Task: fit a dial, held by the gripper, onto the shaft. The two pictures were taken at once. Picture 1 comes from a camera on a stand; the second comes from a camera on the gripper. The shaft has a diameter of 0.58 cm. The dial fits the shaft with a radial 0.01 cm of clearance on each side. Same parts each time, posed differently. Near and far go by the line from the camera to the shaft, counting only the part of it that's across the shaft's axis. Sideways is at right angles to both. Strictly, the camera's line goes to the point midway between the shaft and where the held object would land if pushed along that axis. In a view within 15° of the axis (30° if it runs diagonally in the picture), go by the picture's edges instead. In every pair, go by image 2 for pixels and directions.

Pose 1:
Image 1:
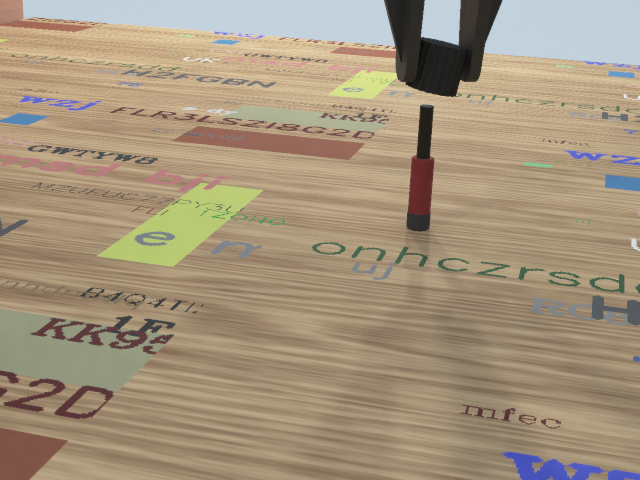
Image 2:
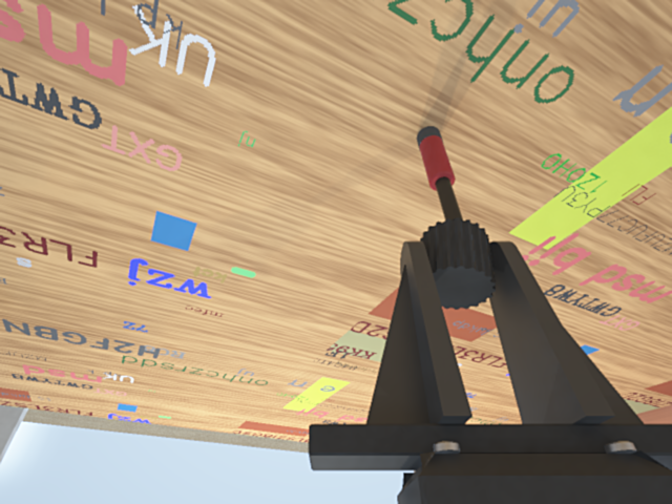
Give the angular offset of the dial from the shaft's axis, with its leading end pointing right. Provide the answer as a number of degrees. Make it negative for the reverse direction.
+9.0

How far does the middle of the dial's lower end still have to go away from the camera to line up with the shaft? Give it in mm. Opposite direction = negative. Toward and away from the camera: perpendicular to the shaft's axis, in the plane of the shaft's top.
-0.9

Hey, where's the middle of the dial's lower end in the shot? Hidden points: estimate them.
[453, 242]

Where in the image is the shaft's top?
[455, 224]

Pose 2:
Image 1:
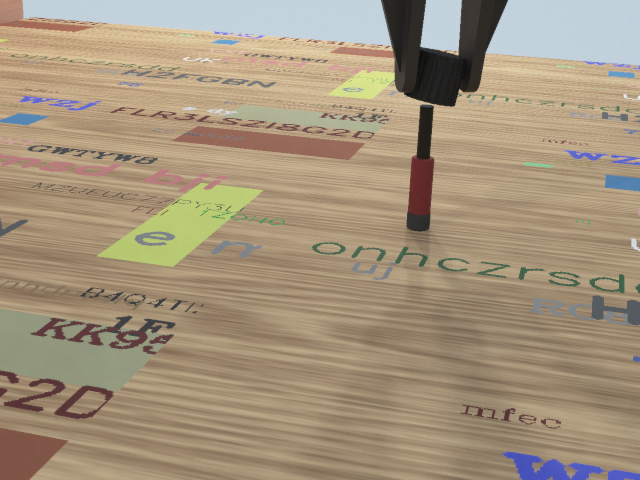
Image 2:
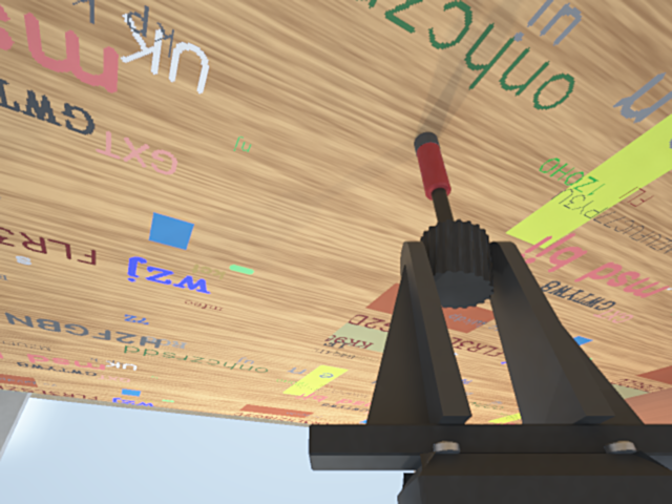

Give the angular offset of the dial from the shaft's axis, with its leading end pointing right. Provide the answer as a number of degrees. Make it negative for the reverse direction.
+9.8

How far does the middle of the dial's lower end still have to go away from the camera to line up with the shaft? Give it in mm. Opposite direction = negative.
+2.2

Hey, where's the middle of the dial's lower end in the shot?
[453, 241]

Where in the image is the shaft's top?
[450, 238]
